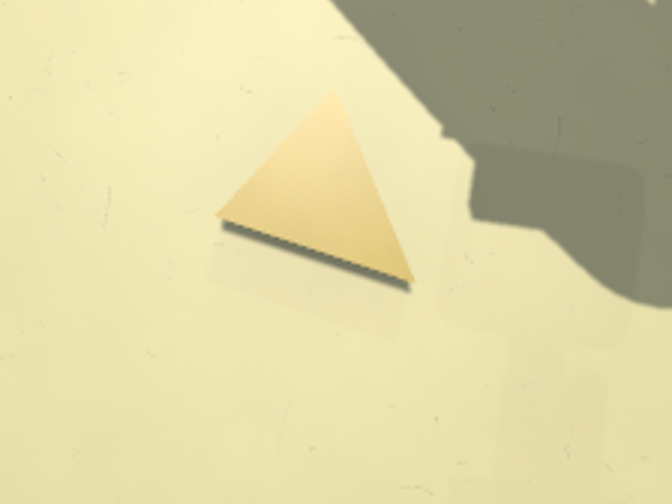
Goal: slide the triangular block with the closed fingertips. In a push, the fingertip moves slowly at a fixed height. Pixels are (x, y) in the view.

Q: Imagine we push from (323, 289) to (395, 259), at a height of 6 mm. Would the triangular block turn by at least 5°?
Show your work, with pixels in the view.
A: In the view, it goes mostly right.
The center of mass is at (321, 196).
The push's line passes below the center of mass.
Pushing right, below the center of mass, turns it counterclockwise.
Answer: Yes.
